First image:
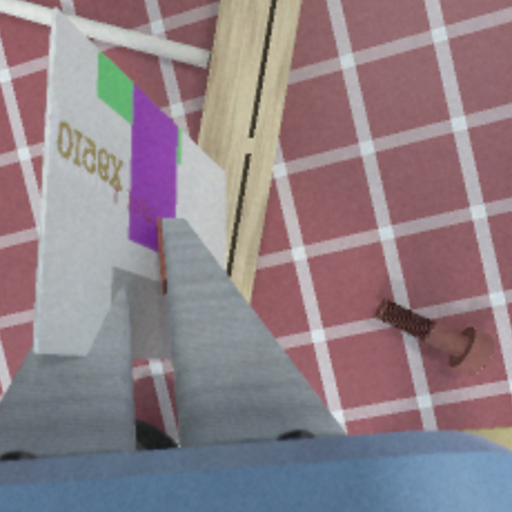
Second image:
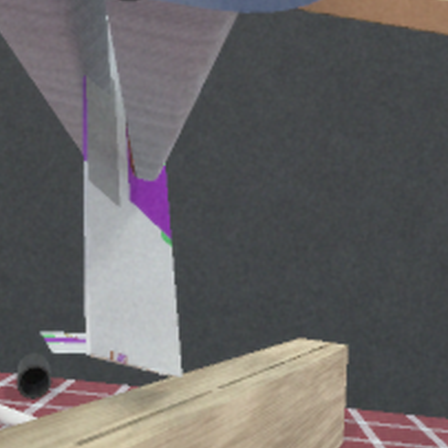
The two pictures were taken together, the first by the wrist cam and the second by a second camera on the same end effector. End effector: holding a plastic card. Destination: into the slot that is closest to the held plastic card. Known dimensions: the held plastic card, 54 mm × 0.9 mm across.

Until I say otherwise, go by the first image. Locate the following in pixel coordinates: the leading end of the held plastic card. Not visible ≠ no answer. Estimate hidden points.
(224, 266)
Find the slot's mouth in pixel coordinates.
(233, 246)
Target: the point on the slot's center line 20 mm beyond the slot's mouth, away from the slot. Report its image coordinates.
(229, 248)
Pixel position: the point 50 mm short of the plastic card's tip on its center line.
(147, 226)
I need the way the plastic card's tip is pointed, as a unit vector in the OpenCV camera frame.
[0.41, 0.15, 0.90]
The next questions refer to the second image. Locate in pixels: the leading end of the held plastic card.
(143, 369)
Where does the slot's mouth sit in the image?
(157, 412)
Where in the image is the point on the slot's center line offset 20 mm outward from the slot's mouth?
(165, 317)
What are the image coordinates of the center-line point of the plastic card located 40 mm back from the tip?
(134, 193)
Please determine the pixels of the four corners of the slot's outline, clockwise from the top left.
(75, 442), (207, 391), (213, 392), (82, 444)
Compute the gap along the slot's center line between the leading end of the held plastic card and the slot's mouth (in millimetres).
9.7 mm
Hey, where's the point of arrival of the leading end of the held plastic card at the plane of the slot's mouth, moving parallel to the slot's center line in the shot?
(138, 417)
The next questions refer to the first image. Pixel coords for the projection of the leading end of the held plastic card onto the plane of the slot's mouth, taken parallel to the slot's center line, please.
(226, 264)
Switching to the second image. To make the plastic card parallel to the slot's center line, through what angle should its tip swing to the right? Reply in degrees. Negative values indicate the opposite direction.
-9
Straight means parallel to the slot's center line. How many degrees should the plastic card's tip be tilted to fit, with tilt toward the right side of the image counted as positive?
-9°
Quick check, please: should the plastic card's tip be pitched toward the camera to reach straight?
No
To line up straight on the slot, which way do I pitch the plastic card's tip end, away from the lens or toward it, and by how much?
Away from the lens, 18°
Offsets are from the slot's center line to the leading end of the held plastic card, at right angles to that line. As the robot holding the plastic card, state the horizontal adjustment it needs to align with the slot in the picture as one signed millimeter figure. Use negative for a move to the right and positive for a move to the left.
-3.7 mm
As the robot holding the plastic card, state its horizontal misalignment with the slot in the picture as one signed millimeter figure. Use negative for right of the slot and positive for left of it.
+3.7 mm
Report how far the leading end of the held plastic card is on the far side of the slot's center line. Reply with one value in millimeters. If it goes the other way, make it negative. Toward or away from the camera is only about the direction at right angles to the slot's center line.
-4.3
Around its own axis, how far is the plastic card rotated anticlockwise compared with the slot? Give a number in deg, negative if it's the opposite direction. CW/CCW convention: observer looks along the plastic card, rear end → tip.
+12
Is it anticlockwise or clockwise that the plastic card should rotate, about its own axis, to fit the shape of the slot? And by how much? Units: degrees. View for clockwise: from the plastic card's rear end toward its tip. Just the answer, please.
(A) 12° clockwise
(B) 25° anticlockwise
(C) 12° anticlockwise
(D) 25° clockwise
A
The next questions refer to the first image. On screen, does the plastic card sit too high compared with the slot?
No
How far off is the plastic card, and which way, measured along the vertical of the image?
5.4 mm toward the bottom
